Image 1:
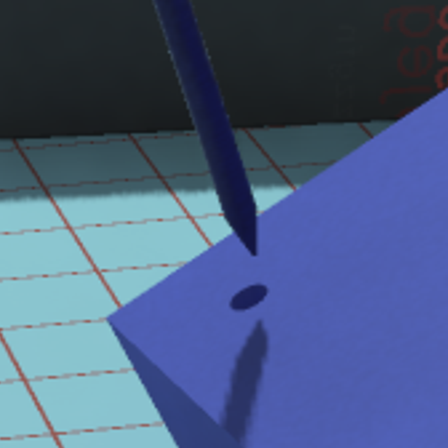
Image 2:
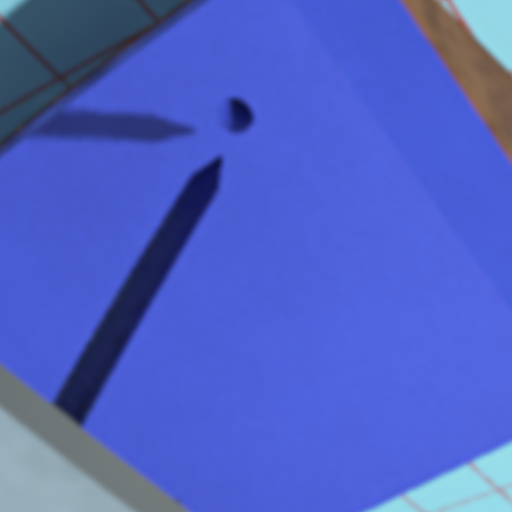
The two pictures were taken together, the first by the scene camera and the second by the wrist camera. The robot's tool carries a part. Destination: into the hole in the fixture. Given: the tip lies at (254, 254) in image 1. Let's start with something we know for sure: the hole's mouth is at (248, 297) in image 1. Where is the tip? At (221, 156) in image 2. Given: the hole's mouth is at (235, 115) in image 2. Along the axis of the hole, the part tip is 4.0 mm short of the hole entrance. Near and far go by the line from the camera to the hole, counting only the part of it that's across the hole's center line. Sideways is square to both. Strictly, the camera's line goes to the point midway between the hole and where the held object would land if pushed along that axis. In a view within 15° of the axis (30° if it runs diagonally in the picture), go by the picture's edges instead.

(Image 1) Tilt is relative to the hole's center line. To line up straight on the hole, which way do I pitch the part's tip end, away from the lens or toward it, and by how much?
Toward the lens, 5°
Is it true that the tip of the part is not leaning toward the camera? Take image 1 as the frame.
Yes
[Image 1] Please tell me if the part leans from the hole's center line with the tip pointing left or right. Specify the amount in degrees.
Left, 8 degrees
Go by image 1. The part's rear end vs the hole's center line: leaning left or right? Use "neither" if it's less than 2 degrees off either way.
Right
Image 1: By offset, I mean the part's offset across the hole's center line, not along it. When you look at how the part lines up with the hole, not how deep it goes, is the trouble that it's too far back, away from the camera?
No
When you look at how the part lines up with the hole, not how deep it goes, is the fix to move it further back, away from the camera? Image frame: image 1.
Yes
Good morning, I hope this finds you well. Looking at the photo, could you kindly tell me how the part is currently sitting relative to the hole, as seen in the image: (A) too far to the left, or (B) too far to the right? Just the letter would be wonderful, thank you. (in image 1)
B
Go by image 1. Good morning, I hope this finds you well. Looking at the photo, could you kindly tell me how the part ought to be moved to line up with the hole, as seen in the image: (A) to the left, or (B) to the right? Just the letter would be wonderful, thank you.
A
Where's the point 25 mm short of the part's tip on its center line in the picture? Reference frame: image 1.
(175, 11)
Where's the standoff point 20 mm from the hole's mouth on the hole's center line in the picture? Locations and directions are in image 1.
(152, 113)
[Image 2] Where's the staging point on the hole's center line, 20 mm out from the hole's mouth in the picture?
(153, 212)
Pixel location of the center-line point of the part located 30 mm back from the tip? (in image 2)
(87, 379)
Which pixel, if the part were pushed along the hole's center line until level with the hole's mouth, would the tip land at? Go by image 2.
(236, 139)
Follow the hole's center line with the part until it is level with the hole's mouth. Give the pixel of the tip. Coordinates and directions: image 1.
(273, 291)
